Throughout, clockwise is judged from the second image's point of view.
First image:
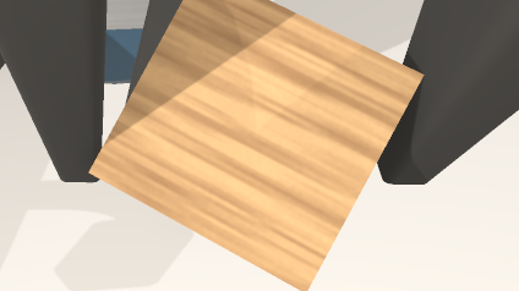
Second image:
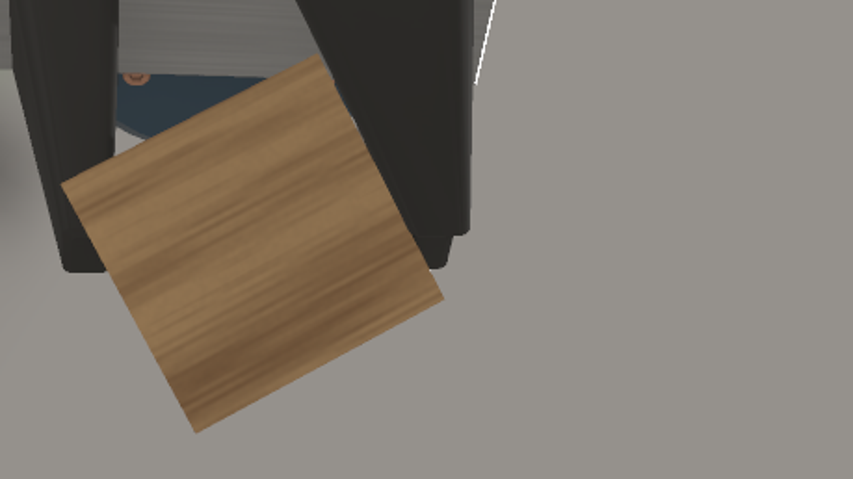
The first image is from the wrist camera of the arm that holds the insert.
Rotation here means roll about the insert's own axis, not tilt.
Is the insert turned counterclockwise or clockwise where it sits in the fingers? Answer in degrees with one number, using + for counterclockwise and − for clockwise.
29
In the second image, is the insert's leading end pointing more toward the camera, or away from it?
Toward
